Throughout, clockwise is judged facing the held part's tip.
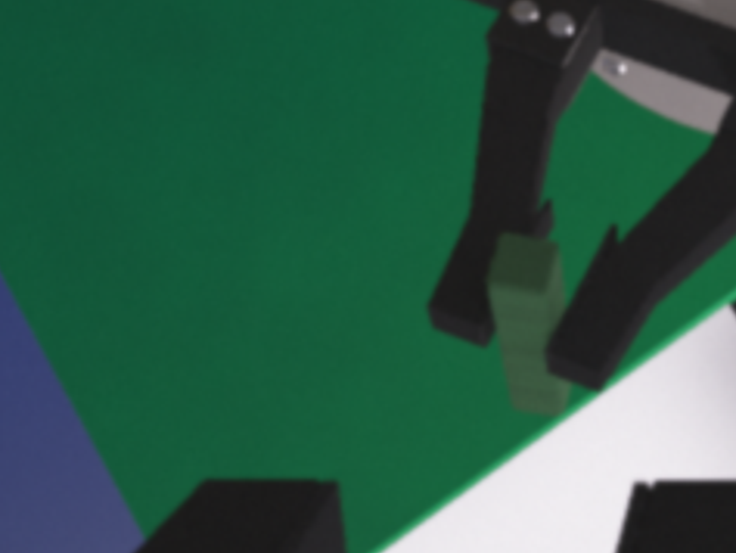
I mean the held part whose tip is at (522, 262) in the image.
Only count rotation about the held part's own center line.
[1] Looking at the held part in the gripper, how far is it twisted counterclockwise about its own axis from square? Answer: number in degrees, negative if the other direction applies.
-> 13
